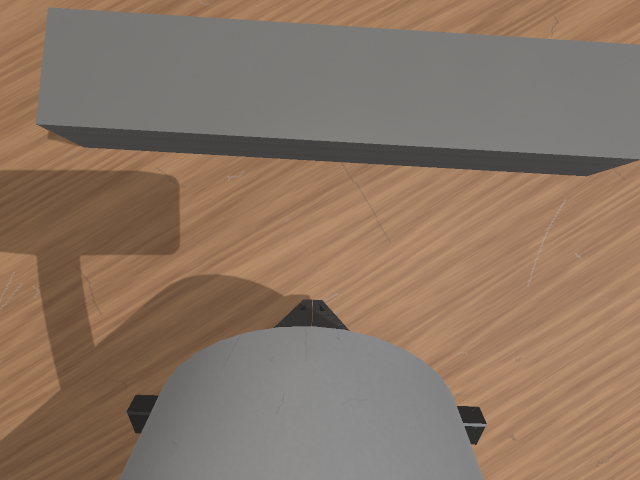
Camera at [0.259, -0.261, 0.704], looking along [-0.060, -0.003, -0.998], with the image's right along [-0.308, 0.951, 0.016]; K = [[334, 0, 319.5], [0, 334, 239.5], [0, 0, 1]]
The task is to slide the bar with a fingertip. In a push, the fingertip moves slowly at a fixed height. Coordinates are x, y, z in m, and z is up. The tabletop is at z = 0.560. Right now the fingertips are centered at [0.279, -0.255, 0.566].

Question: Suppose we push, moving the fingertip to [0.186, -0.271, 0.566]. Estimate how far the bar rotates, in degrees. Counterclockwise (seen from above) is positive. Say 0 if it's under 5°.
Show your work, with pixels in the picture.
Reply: The push goes from [312, 311] to [344, 88].
In the picture, it goes mostly up.
The center of mass is at [342, 99]. Projected to the push's height, it's at [341, 107].
The push's line passes through the center of mass.
Pushing up, through the center of mass, slides it with almost no turn.
Answer: 0
